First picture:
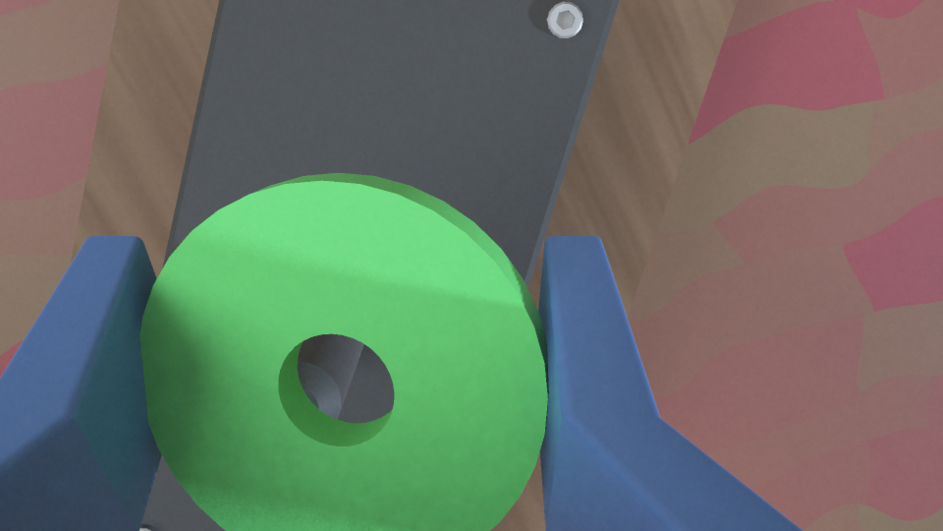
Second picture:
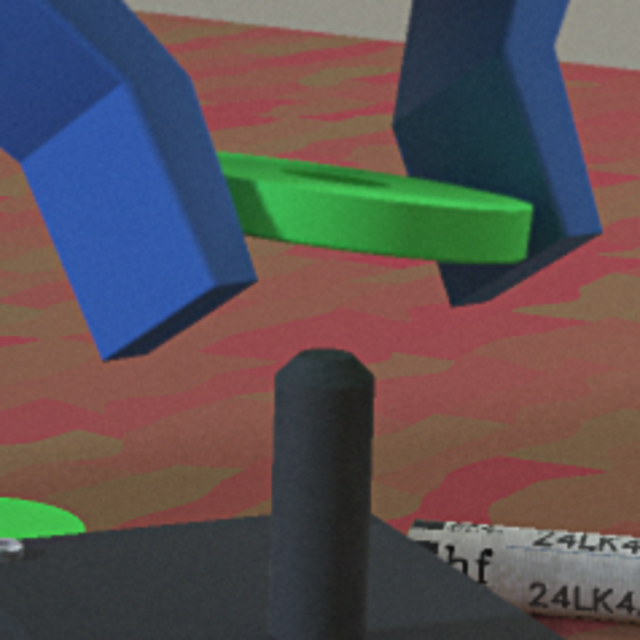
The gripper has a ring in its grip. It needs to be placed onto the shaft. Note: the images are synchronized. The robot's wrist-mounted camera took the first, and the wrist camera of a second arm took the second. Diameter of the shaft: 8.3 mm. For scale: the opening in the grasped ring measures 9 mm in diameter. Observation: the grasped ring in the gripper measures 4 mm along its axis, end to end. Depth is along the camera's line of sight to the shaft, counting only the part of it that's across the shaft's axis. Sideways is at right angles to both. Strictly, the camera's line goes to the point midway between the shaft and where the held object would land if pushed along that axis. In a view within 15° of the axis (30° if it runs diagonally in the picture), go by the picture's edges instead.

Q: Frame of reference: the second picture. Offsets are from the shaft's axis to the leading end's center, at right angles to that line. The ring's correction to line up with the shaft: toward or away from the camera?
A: Away

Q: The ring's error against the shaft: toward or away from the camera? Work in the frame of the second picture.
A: Toward

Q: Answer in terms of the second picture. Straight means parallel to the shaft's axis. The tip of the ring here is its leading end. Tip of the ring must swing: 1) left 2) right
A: 2

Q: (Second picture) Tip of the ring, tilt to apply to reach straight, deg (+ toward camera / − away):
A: -6°

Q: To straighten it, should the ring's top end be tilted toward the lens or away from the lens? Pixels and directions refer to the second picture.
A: Toward the lens, 6 degrees.
